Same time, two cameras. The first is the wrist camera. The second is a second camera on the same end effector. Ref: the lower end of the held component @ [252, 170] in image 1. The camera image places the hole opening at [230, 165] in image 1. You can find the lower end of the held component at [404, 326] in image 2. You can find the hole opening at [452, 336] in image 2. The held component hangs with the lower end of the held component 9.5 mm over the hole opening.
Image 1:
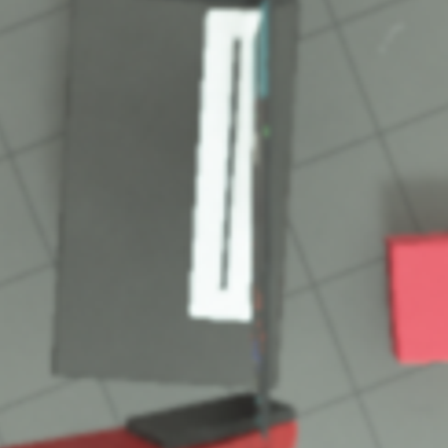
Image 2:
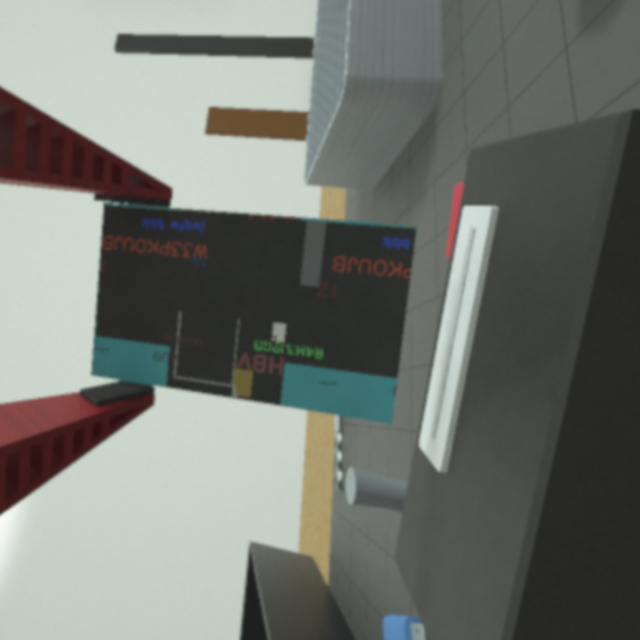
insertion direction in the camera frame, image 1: [0.01, -0.02, 1.00]
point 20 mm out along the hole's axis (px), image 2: [366, 324]
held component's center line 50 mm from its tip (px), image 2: [215, 303]
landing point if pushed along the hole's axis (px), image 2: [443, 331]
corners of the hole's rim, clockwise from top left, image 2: [470, 231], [474, 231], [434, 438], [431, 434]
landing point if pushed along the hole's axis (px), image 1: [251, 166]
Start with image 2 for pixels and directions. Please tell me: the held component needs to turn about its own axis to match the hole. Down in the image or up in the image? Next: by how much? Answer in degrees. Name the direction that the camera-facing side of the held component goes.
down, 3°
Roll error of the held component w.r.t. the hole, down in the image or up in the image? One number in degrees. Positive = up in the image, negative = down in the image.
3
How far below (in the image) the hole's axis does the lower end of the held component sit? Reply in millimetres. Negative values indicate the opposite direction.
-1.0
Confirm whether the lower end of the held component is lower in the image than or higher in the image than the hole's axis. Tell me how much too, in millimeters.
higher, 1.0 mm
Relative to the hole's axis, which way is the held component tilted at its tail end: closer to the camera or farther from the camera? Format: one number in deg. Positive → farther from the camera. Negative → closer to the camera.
0
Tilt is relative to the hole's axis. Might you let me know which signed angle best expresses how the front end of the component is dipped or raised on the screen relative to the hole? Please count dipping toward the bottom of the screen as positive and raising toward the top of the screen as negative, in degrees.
-2°
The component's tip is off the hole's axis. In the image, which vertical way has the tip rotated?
Up
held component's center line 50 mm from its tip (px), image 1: [259, 190]
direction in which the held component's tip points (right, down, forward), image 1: [0.00, 0.01, 1.00]
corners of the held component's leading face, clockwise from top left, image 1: [252, 46], [256, 46], [252, 294], [248, 294]
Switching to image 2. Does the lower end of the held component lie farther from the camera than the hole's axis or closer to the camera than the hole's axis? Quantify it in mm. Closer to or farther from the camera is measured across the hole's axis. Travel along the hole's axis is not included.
farther, 4.5 mm
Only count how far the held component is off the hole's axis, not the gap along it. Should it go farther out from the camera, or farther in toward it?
Farther in toward the camera, 4.5 mm.
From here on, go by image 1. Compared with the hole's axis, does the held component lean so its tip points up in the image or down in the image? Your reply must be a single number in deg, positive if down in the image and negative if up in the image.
2
